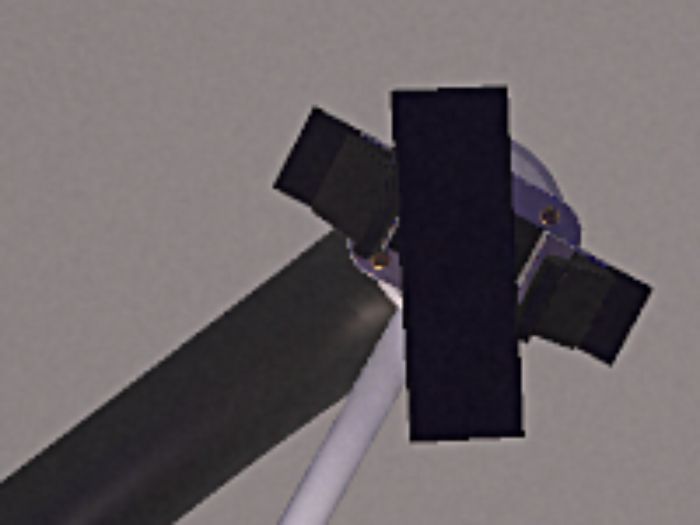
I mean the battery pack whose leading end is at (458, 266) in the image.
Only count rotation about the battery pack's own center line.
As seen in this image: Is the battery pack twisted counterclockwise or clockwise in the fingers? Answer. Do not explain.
counterclockwise
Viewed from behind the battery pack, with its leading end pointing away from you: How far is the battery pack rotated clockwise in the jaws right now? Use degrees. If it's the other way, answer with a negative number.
+31
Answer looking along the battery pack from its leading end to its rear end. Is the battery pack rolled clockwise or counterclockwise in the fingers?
counterclockwise
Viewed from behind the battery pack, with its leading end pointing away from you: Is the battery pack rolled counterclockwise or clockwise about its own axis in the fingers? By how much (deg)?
clockwise, 31 deg
